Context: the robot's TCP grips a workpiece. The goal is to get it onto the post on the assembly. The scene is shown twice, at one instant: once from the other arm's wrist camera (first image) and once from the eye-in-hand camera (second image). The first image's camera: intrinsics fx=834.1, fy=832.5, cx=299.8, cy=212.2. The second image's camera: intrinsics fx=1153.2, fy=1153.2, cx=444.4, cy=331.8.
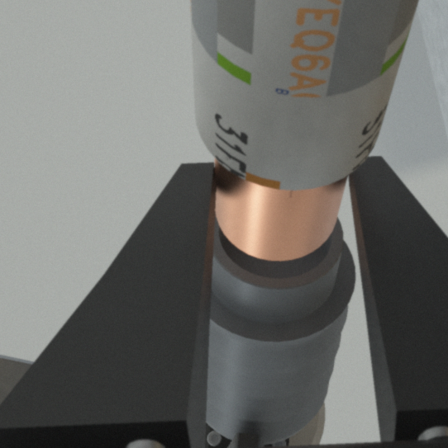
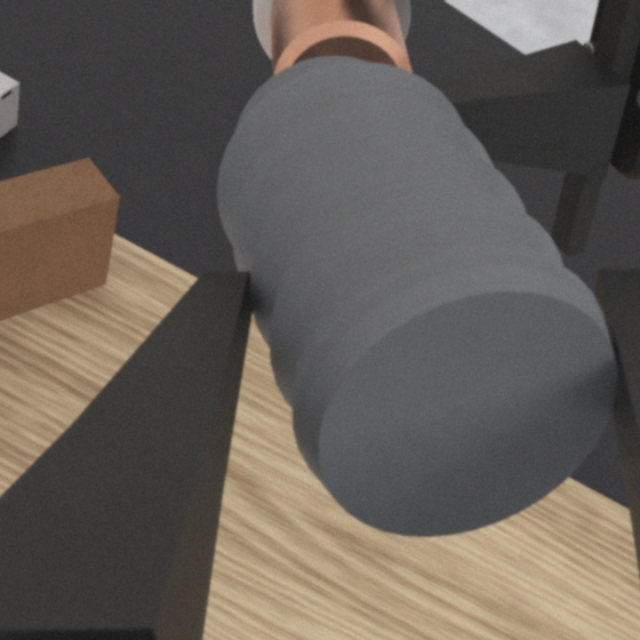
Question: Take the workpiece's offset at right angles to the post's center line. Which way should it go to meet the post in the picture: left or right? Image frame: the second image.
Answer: Right

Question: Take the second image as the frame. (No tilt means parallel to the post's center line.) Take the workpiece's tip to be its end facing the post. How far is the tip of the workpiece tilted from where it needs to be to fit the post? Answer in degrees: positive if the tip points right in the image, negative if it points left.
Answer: -11°
